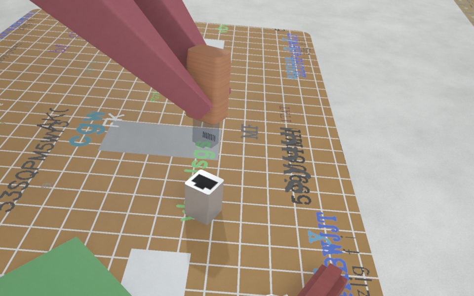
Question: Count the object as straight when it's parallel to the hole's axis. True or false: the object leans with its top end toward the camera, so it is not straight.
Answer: False
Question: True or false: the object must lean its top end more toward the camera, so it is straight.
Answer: True
